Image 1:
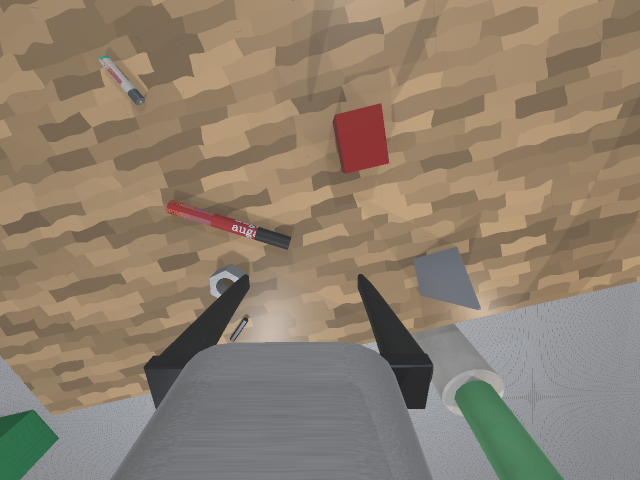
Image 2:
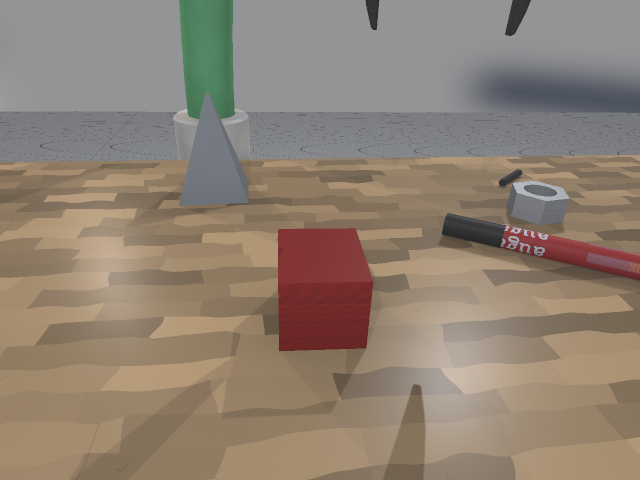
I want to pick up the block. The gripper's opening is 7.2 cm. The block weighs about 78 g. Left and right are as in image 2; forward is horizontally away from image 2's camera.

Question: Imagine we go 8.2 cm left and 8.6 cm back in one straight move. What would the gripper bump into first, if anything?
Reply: Nothing
